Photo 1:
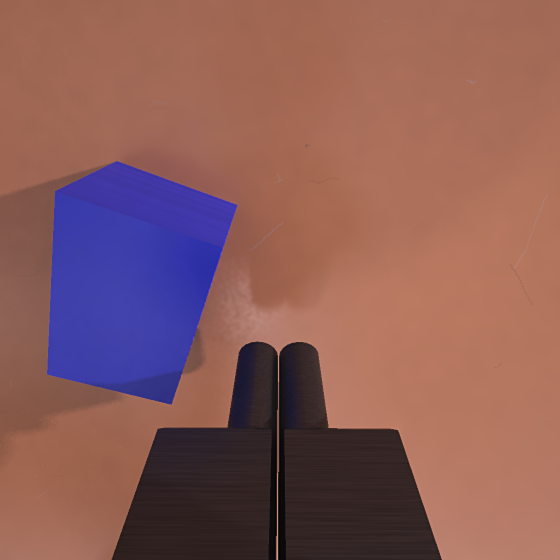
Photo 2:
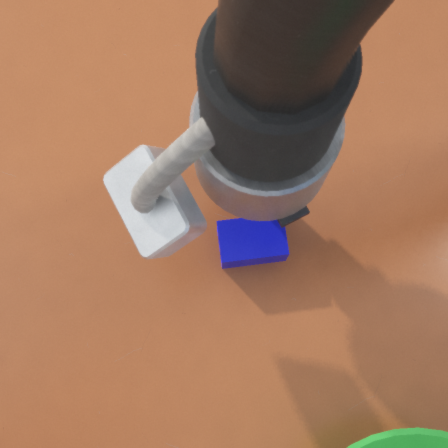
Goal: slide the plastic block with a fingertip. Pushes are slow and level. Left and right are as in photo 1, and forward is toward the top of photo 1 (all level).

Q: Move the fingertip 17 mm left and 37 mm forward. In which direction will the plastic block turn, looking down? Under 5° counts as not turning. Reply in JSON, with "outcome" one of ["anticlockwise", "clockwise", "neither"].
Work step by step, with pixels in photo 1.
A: The push goes from (278, 368) to (190, 229).
In photo 1, it goes mostly up.
The center of mass is at (145, 287). Projected to the push's height, it's at (135, 301).
The push's line passes right of the center of mass.
Pushing up, right of the center of mass, turns it counterclockwise.
Answer: {"outcome": "anticlockwise"}

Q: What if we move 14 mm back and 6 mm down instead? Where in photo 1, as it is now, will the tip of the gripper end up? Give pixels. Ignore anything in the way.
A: (278, 390)

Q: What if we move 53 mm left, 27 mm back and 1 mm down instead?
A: (99, 432)
